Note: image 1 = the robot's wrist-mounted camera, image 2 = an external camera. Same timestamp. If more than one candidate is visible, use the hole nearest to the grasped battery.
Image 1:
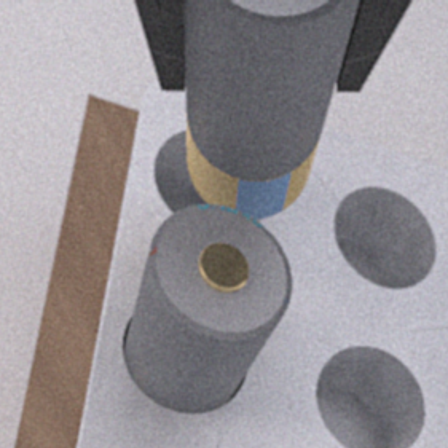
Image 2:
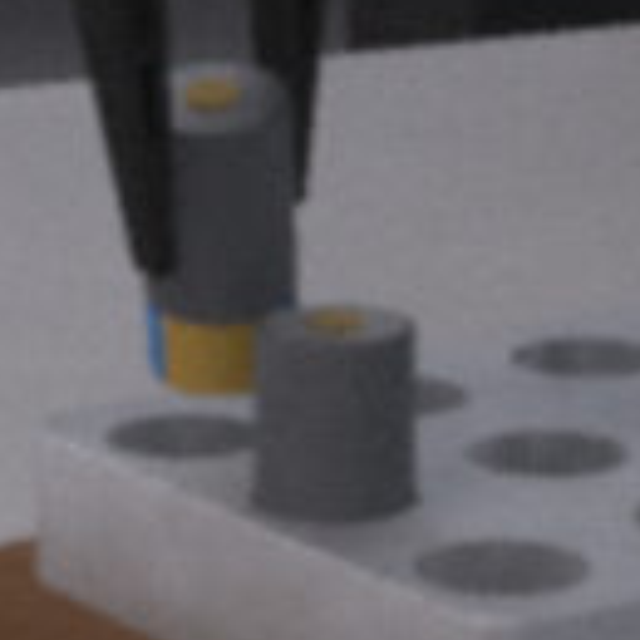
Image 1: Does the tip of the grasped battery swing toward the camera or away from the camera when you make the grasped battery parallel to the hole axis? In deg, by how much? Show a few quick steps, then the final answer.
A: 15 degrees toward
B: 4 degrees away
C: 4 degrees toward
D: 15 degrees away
Tip at (249, 158)
30 mm back along its center line: (263, 45)
If it were straight, that would be at (305, 18)
The difference has a component of 35.3 px toward the camera
At about 4.66 px/mm, that's 35.3 / 4.66 = 7.6 mm
Its rear end leans asin(7.6 / 30) = 15° that way, so its tip points away from the camera
Answer: A

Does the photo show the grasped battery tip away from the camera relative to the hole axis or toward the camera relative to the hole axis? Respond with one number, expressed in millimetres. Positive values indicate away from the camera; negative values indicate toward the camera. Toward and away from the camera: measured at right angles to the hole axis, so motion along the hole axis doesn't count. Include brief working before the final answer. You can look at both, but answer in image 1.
Image 1: tip at (249, 158), hole at (213, 181)
Image 2: tip at (224, 357), hole at (185, 436)
Let g be the gap along the axis, d the offset away from image 1's camera, and s the offset to the right in image 1
s ≈ 5.6 mm
In image 1 it looks 6.7 mm out along the axis: 0.68 g + 0.73 d - 0.02 s = 6.7
In image 2 it looks 13.4 mm out along the axis: 0.96 g + 0.26 d + 0.11 s = 13.4
Solving: g = 14.4 mm, d = -4.1 mm
Answer: -4.1

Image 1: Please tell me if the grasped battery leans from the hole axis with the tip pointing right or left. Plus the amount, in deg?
right, 9 degrees

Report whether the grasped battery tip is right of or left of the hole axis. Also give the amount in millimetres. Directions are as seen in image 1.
right, 5.6 mm
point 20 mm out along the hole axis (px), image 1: (238, 107)
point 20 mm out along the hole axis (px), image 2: (184, 323)
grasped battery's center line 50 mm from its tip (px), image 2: (211, 98)
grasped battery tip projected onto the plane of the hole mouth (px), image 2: (225, 438)
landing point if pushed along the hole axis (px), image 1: (230, 207)
